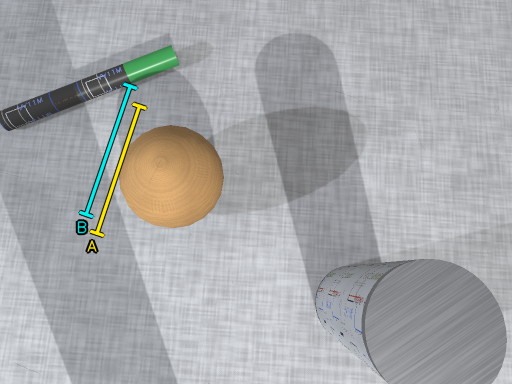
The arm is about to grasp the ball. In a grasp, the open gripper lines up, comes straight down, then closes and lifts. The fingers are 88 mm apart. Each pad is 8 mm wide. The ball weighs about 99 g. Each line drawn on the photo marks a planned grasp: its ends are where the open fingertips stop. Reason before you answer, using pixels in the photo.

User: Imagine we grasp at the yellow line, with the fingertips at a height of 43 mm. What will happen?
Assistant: Open fingertips: [96, 233] and [139, 106]
Way in: clear.
The fingers overlap it by 7 mm from their tips.
They only catch its edge, so the first finger pushes it aside.
Answer: A finger catches its edge, and pushes it aside.
